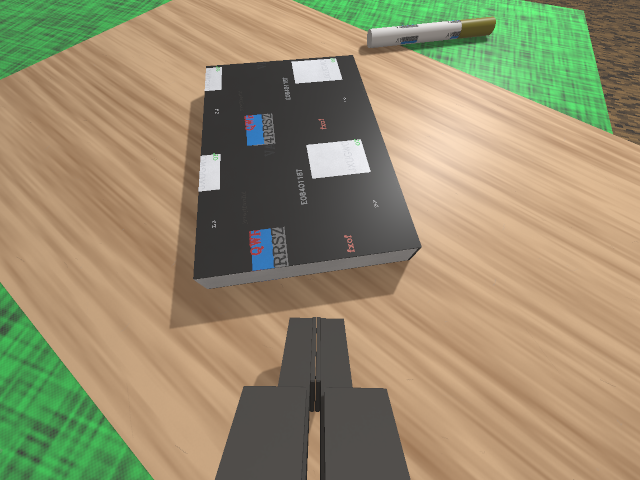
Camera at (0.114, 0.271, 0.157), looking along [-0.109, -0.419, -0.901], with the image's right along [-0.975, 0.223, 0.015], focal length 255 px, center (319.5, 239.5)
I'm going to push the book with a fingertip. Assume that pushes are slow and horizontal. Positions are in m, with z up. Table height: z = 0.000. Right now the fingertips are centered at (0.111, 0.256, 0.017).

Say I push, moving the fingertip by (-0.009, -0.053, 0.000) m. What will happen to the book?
It slides along with almost no turn.

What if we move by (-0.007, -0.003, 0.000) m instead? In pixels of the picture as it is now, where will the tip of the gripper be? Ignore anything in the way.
(327, 320)

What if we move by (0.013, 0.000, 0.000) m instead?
(292, 335)
